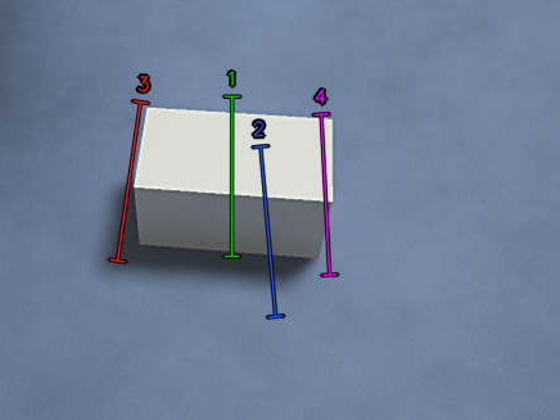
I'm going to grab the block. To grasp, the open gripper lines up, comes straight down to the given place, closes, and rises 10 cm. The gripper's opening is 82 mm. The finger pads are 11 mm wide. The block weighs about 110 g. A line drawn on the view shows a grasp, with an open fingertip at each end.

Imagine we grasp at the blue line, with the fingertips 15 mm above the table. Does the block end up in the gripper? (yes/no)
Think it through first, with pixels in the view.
Open fingertips: (275, 316) and (260, 146)
Way in: clear.
The fingers overlap it by 25 mm from their tips.
Width at the pads: 43 mm
Once gripped, the pads press on it about 15° from head-on.
Weight: about 110 g
Center of mass: (233, 183), 13 mm horizontally from the middle of where it's gripped
The pads can hold that.
Answer: yes
